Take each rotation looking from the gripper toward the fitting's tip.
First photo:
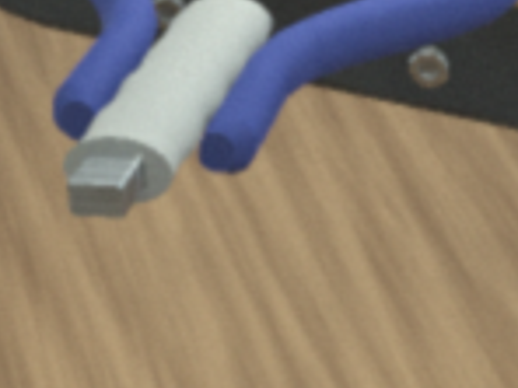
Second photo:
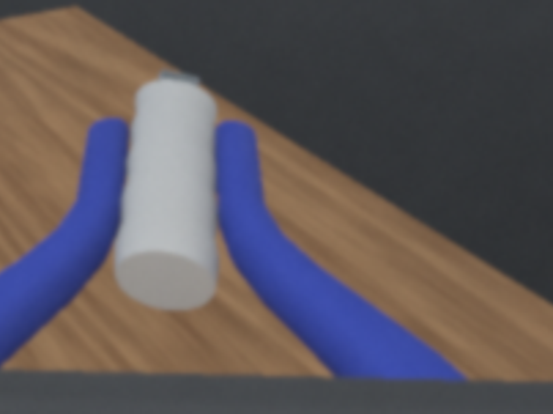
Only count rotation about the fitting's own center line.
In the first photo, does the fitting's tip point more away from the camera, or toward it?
toward
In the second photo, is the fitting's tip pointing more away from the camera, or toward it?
away
